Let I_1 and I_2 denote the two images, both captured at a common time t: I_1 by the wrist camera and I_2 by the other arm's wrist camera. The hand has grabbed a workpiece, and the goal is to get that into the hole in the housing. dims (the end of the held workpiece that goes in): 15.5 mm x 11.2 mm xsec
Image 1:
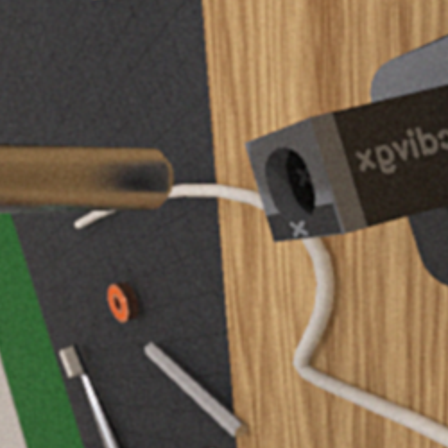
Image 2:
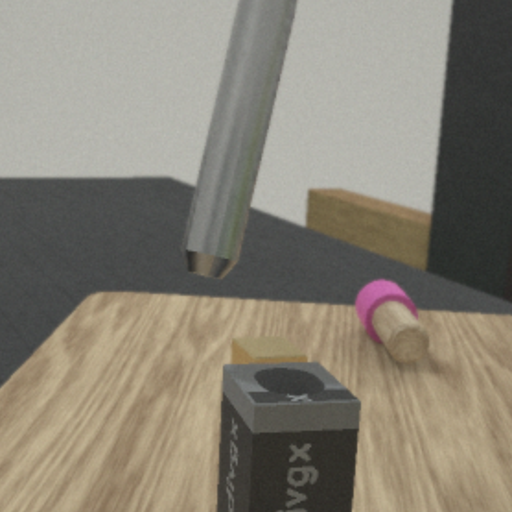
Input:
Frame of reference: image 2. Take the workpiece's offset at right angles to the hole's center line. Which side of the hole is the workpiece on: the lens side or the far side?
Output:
the far side

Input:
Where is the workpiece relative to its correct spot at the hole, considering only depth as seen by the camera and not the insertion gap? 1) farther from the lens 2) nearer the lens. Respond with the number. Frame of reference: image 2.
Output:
1

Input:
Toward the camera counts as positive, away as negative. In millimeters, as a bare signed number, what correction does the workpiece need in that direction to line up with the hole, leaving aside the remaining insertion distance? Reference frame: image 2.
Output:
4.6

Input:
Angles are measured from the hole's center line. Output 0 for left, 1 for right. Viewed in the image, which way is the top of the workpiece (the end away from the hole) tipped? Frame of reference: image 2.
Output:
1

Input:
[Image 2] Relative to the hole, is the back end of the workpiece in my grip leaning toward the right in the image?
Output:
Yes

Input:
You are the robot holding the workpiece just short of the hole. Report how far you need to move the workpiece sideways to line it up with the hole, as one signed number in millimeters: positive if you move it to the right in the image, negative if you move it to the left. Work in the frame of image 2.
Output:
+18.2 mm

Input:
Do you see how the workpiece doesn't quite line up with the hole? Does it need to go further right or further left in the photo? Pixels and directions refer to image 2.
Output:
It needs to go further right.

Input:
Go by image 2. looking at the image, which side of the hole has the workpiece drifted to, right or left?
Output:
left

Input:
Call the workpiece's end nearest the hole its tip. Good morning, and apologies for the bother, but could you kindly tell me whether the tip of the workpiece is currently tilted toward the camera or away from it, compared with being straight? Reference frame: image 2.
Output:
Toward

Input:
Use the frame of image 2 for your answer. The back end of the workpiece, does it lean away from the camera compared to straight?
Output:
Yes

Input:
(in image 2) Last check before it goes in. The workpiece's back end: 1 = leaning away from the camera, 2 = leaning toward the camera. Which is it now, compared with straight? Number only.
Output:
1
